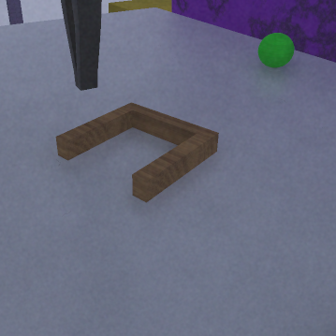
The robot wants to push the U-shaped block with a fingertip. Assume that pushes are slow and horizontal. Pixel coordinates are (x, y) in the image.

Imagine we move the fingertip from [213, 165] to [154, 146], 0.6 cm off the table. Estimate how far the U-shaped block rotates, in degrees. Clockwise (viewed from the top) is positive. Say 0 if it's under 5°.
0
